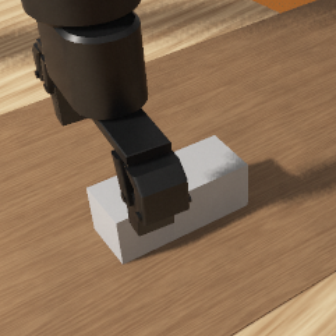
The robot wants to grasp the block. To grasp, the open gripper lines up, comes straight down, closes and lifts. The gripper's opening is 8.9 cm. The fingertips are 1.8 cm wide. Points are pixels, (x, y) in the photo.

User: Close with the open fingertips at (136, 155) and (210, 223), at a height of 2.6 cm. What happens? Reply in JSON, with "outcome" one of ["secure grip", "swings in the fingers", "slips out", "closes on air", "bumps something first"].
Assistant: {"outcome": "secure grip"}
